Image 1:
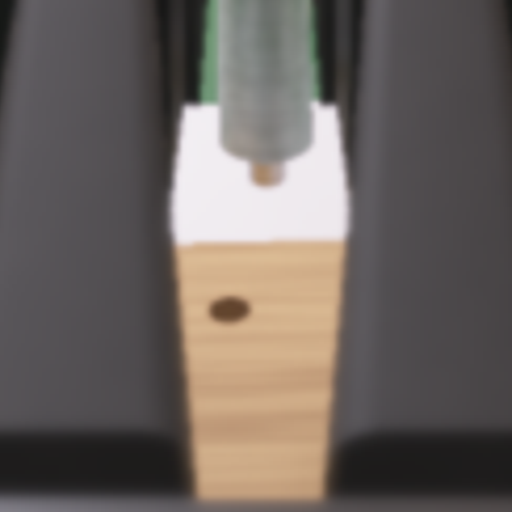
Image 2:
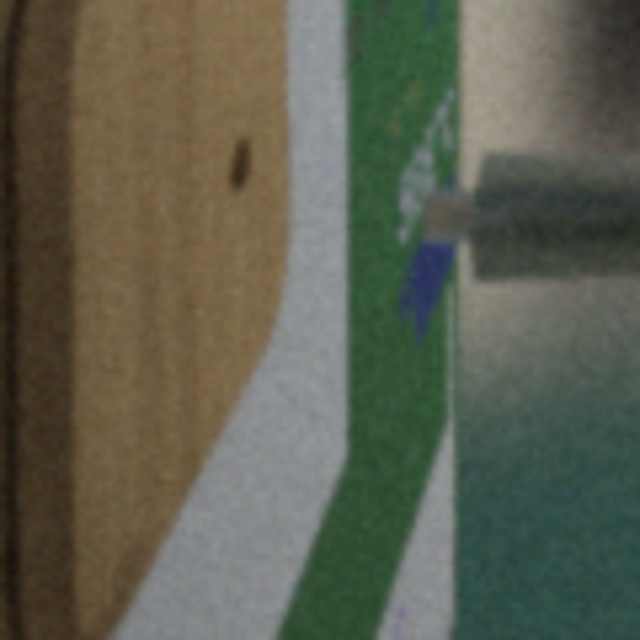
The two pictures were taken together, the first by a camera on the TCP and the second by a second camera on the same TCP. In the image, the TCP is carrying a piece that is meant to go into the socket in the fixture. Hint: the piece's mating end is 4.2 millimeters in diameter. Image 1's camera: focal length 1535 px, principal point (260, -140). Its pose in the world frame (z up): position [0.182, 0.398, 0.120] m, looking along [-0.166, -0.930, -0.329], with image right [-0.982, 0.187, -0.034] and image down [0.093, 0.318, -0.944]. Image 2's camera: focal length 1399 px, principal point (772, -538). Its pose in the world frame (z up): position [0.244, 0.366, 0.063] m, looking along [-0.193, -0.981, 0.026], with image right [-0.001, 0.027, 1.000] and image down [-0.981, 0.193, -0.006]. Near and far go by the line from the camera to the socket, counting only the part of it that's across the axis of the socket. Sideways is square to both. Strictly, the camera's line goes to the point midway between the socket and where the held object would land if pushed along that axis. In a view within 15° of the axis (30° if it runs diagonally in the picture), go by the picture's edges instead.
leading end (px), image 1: (267, 178)
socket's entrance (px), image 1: (229, 310)
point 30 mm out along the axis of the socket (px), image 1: (217, 57)
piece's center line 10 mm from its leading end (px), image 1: (265, 91)
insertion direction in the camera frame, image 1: [0.03, 0.94, 0.33]
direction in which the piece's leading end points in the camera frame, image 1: [0.02, 0.94, 0.33]
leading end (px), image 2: (428, 215)
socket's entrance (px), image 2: (240, 165)
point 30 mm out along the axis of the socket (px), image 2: (591, 158)
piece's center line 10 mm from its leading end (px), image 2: (544, 215)
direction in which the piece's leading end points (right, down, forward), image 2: [-1.00, -0.01, -0.02]
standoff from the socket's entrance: 16.0 mm
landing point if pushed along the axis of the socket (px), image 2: (240, 219)
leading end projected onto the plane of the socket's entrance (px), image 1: (272, 309)
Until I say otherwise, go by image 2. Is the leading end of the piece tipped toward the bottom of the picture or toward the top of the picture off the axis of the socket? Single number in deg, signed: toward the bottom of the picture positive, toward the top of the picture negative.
-1
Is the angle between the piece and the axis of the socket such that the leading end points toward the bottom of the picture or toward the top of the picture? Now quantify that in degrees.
1° up
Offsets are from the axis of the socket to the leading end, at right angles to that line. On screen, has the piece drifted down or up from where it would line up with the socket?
Down
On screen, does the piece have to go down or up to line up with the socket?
Up
